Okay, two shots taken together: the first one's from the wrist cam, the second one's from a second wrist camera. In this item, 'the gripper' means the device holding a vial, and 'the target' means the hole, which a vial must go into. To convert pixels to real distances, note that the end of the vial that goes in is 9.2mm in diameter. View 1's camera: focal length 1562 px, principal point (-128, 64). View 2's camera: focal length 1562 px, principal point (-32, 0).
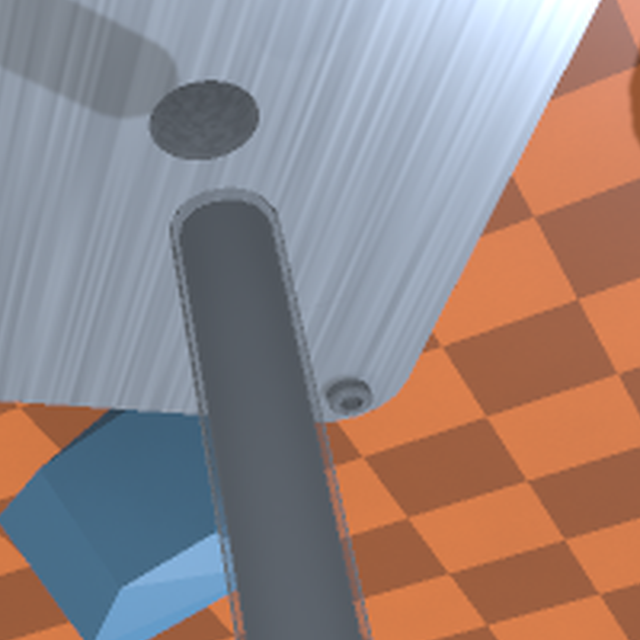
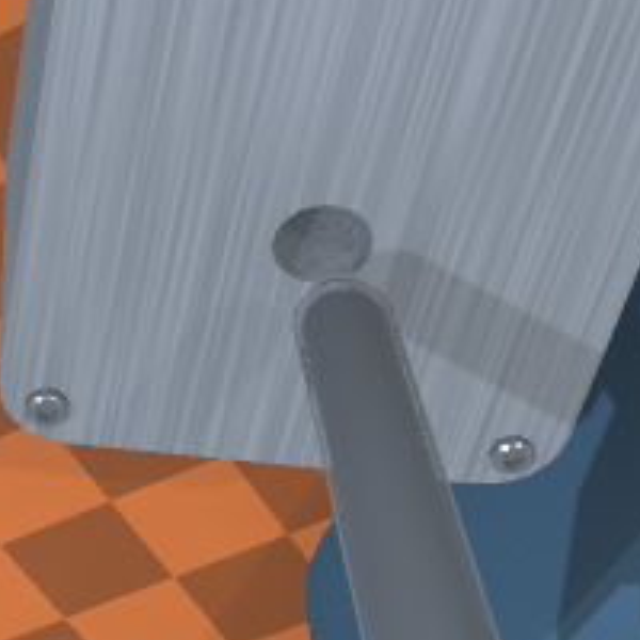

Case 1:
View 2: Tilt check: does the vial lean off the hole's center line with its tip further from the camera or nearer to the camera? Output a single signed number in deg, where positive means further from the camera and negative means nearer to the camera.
+7.1
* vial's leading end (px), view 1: (222, 217)
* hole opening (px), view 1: (204, 121)
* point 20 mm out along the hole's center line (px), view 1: (240, 290)
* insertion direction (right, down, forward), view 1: [0.01, -0.65, 0.76]
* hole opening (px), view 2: (322, 244)
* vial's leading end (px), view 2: (341, 315)
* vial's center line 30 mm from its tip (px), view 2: (405, 549)
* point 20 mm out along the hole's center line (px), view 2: (357, 391)
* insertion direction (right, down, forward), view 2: [0.04, -0.51, 0.86]
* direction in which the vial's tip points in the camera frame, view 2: [0.06, -0.40, 0.92]
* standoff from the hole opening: 11 mm
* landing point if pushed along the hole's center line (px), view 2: (323, 238)
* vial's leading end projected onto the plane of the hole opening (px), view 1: (203, 127)
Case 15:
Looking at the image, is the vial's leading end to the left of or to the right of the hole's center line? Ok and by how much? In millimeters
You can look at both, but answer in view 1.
0 mm
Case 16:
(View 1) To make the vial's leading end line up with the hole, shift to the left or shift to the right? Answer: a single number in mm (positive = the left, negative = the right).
0
